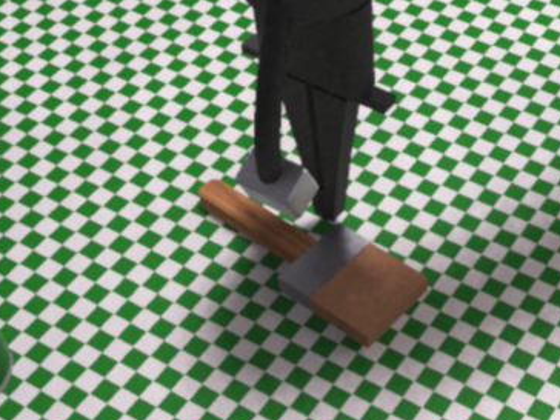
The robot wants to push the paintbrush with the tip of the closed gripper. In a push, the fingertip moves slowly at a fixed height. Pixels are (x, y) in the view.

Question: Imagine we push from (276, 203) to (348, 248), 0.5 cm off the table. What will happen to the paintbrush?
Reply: It slides, and turns clockwise by about 10° (seen from above).
